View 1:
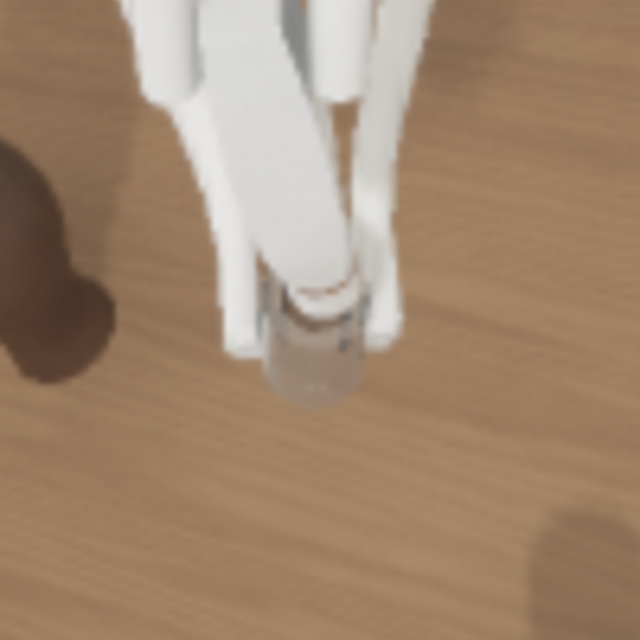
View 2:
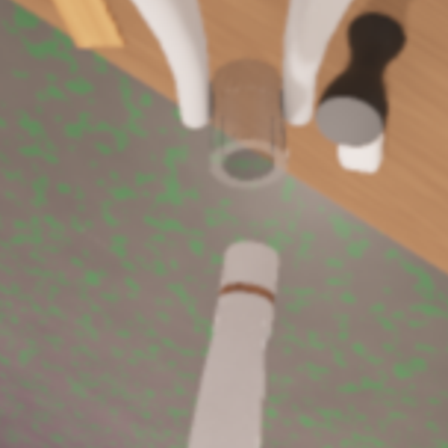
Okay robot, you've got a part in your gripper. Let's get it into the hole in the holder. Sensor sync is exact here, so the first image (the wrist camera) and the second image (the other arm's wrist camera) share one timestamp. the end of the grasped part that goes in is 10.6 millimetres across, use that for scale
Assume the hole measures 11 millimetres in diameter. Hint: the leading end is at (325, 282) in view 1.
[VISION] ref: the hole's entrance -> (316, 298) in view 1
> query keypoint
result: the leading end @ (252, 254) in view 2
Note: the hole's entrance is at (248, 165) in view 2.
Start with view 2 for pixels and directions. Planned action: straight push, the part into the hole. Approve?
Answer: No. Tilt the part's back end 8 degrees right and 4 degrees towards the camera, pivoting on its leading end. Shift the part 6.1 mm towards the camera. Then slide it straight in.
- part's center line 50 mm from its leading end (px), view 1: (275, 120)
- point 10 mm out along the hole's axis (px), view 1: (317, 268)
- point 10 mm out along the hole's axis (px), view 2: (249, 204)
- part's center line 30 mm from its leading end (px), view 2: (231, 410)
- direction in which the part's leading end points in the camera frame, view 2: [0.11, -0.79, 0.60]
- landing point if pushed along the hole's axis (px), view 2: (250, 182)
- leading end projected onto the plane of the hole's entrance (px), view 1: (322, 335)
